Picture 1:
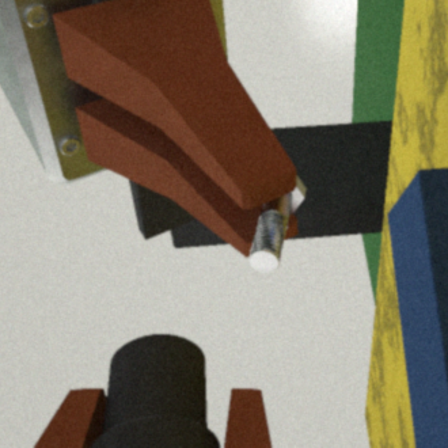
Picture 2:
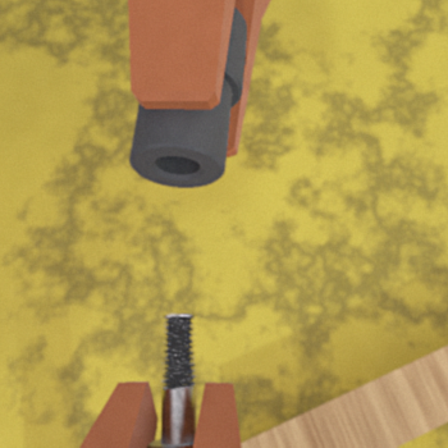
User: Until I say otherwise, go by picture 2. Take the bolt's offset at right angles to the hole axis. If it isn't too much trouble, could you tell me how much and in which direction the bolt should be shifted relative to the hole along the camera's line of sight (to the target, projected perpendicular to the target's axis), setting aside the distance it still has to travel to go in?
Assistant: 15.8 mm toward the camera
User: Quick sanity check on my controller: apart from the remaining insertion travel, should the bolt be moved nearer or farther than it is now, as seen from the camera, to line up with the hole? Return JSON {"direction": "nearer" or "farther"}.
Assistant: {"direction": "nearer"}
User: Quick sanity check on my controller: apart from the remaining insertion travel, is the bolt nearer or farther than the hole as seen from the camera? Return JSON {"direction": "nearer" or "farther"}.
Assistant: {"direction": "farther"}
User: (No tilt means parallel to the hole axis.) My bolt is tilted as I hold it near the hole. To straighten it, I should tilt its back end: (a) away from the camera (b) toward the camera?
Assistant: b
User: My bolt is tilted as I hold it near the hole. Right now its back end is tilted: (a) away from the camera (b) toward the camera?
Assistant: a
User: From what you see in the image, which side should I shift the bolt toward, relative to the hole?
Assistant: The left
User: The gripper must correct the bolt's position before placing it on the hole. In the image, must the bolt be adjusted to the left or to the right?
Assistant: To the left
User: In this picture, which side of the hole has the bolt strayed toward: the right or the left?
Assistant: It has strayed toward the right.
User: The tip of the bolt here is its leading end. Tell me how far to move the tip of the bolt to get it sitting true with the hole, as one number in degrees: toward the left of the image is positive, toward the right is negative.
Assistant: -6.7°
